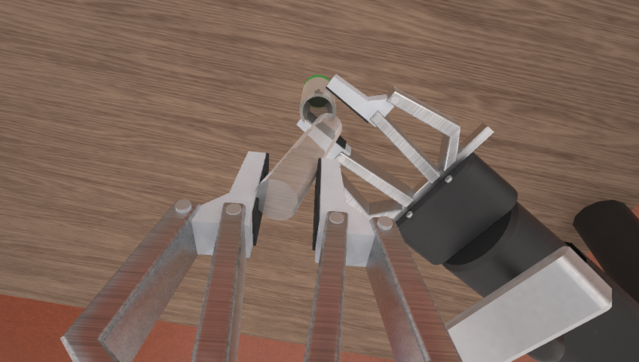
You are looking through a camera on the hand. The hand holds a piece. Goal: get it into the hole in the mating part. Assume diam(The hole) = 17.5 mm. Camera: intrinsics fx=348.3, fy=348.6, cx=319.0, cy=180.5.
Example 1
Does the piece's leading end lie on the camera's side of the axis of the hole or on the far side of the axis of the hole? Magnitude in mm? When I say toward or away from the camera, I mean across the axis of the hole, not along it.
far side, 3.8 mm
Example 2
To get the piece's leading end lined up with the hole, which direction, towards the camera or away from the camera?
towards
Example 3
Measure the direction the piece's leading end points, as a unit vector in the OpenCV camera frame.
[0.22, -0.42, 0.88]
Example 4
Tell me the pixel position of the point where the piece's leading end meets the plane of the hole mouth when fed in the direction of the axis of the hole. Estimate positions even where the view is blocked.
(328, 117)
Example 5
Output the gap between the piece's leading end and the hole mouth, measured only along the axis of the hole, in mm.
14.1 mm
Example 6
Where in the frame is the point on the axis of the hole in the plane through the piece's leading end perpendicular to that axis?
(317, 120)
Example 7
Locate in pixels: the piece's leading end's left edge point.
(316, 125)
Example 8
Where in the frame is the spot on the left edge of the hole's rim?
(302, 112)
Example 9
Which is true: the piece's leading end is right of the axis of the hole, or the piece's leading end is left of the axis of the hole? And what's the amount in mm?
right, 5.8 mm
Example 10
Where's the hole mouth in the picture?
(317, 111)
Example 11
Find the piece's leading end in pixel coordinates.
(328, 126)
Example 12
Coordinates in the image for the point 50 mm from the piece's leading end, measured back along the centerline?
(304, 160)
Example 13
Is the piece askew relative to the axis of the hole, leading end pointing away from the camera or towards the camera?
away
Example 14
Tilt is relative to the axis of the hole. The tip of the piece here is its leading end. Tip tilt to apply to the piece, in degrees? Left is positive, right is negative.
+13°
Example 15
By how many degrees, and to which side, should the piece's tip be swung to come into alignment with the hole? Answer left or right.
13 degrees, left
